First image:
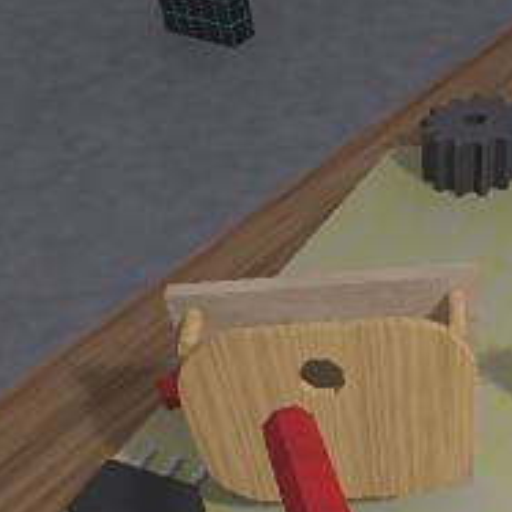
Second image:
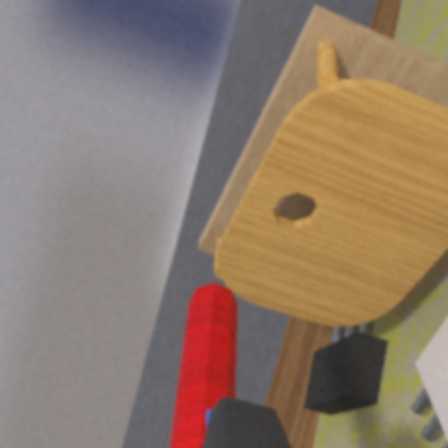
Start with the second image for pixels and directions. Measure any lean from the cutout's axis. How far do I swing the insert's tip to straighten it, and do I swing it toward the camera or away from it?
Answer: 17°, toward the camera
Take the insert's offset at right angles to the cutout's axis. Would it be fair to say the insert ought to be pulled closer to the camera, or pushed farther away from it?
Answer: pushed
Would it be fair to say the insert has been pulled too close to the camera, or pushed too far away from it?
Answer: pulled
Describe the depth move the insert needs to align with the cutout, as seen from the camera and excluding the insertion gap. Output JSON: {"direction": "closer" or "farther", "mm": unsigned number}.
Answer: {"direction": "farther", "mm": 6.6}
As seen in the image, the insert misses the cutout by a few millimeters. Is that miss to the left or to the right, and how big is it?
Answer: To the left, 21.0 mm
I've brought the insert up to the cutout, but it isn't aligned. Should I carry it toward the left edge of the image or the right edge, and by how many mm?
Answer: The right edge, 21.0 mm
